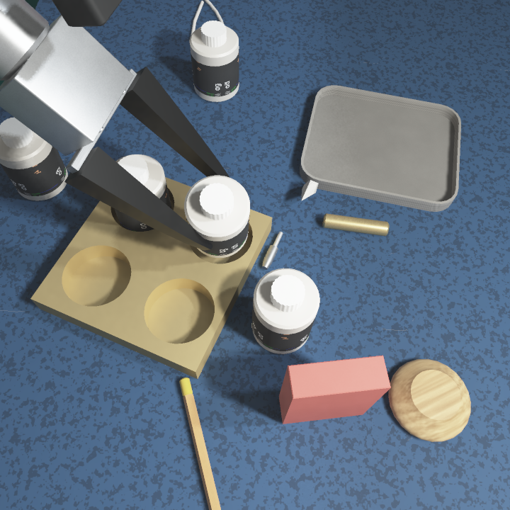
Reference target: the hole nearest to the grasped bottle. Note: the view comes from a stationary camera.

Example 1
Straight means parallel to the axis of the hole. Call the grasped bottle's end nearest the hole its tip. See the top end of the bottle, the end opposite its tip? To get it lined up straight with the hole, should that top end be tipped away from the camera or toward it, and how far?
Away from the camera, 13 degrees.
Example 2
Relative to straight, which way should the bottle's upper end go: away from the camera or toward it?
Its upper end should go away from the camera.
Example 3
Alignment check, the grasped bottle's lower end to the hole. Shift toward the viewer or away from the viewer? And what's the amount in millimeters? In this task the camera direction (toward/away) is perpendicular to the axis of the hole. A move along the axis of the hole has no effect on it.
away, 1.5 mm
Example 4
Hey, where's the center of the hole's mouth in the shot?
(220, 235)
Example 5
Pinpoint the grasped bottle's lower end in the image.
(219, 231)
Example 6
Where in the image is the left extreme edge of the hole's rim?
(187, 237)
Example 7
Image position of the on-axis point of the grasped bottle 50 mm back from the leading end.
(217, 210)
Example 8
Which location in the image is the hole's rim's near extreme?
(222, 263)
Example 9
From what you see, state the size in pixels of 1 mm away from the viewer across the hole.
1.0
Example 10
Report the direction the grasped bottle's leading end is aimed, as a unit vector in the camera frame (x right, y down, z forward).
[-0.04, 0.27, 0.96]
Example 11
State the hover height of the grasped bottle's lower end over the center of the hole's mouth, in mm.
9.5 mm
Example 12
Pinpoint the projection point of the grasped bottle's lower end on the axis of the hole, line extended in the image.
(220, 229)
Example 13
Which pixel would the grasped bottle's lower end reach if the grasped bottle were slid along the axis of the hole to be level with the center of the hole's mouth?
(219, 236)
